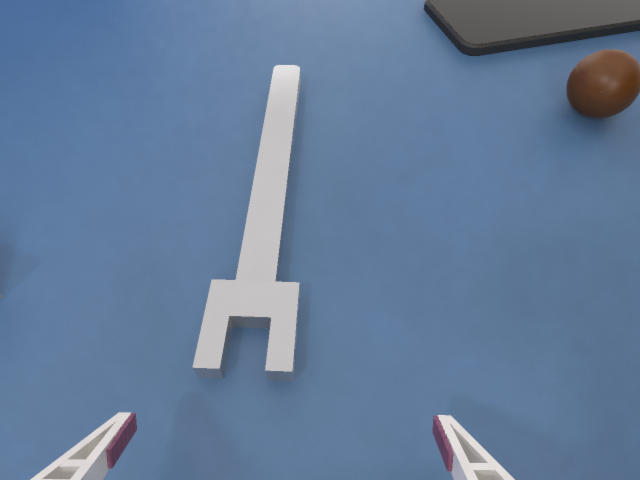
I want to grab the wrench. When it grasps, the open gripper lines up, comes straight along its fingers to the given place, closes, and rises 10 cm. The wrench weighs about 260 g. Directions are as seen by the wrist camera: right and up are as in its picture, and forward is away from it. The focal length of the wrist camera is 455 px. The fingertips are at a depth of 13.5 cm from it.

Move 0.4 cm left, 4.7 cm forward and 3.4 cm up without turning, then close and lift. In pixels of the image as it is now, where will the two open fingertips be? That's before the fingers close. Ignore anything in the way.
(173, 288) and (392, 290)

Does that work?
Yes
